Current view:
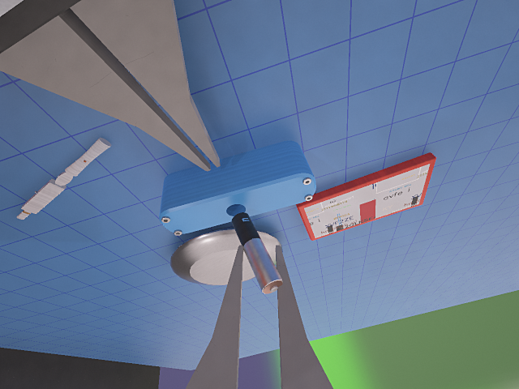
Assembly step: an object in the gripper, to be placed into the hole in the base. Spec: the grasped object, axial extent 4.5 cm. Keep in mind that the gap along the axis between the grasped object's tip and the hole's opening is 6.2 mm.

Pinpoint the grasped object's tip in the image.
x=240, y=218
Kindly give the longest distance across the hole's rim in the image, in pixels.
20 px
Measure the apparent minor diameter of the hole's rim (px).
12 px
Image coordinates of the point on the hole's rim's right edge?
x=245, y=209
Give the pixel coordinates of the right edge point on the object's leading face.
x=248, y=215
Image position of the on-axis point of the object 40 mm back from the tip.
x=269, y=279
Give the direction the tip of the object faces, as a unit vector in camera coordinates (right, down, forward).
[-0.39, -0.63, 0.67]
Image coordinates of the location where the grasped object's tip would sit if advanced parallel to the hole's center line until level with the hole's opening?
x=238, y=210
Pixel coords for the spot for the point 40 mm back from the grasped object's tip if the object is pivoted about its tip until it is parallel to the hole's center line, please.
x=250, y=288
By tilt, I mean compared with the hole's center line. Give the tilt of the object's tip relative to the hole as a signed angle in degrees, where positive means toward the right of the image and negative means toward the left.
-13°
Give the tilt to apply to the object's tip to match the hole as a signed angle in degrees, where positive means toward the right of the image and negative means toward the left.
+13°
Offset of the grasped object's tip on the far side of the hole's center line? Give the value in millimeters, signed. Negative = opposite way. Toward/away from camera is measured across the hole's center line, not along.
0.2
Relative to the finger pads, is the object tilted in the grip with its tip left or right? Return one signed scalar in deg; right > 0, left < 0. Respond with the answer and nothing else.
-23
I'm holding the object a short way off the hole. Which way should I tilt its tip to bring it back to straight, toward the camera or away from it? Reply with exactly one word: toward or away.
toward
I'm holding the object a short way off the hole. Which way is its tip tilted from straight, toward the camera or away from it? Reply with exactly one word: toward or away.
away
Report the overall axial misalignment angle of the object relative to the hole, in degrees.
14°
